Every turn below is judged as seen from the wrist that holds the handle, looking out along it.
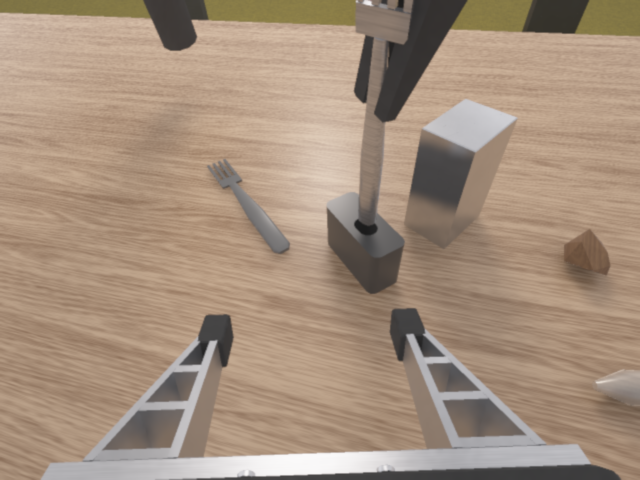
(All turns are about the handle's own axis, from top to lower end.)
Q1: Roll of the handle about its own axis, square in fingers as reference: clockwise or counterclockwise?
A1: Counterclockwise
